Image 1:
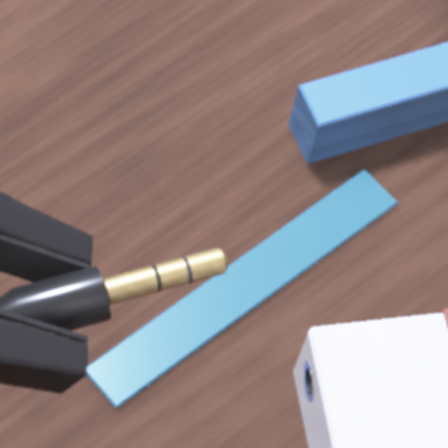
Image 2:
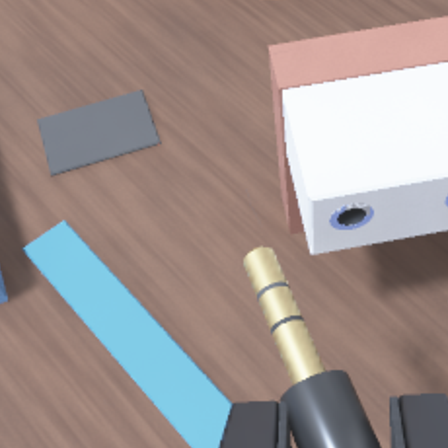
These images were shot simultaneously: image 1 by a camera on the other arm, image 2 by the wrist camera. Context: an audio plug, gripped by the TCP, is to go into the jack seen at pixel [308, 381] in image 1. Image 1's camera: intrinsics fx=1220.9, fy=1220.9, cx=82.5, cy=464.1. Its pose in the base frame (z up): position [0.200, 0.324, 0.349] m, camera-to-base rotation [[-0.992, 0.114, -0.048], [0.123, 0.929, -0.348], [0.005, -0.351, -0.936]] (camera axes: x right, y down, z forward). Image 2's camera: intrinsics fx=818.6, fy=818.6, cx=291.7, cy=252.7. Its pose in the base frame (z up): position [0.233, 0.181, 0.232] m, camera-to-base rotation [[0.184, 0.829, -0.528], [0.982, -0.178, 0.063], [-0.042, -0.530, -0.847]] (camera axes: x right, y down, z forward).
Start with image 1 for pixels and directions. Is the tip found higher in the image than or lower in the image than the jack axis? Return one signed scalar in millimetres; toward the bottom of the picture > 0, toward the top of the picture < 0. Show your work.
Tip at x=224, y=259, jack at x=308, y=381
Gap along the axis ≈ 19.6 mm
Pushed straight in, it lands at x=307, y=250
Its miss has a component of 130.1 px toward the top of the picture
Scale that way ≈ 4.19 px/mm
Offset = 130.1 / 4.19 = 31.1 mm
Final answer: -31.1

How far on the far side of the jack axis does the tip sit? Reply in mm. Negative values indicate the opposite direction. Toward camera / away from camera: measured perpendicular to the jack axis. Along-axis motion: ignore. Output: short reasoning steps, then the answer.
Image 1: tip at x=224, y=259, jack at x=308, y=381
Image 2: tip at x=256, y=253, jack at x=351, y=216
Let g be the gap along the axis, d the offset away from image 1's camera, and s the offset downward in image 1
s ≈ -31.1 mm
In image 1 it looks 16.4 mm out along the axis: 0.97 g + 0.23 d + 0.01 s = 16.4
In image 2 it looks -19.4 mm across the axis (right is positive): -0.59 d + 0.81 s = -19.4
Solving: g = 19.6 mm, d = -9.8 mm
Final answer: -9.8

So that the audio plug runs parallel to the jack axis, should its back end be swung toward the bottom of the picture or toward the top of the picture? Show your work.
Tip at x=224, y=259
30 mm back along its center line: x=102, y=293
If it were straight, that would be at x=97, y=273
The difference has a component of 20.8 px toward the bottom of the picture
At about 4.35 px/mm, that's 20.8 / 4.35 = 4.8 mm
Its back end leans asin(4.8 / 30) = 9° that way, so its tip points toward the top of the picture
Final answer: Up

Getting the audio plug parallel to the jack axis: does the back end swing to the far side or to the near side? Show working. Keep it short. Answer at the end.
If it were straight, the audio plug would be seen about 80° from end-on
It's seen about 75° from end-on
Its back end leans 80 - 75 = 5° to the near side, so its tip points to the far side
Final answer: Far side
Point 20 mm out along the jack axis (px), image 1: x=228, y=390
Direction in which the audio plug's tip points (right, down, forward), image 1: [0.96, -0.28, 0.11]
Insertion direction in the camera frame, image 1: [0.99, -0.11, 0.05]
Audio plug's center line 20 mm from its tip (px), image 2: x=293, y=341
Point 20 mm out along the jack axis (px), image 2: x=372, y=291
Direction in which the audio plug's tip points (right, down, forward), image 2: [-0.35, -0.79, 0.51]
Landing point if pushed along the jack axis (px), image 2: x=241, y=174

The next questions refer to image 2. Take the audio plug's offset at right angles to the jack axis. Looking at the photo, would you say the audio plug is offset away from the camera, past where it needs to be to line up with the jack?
No
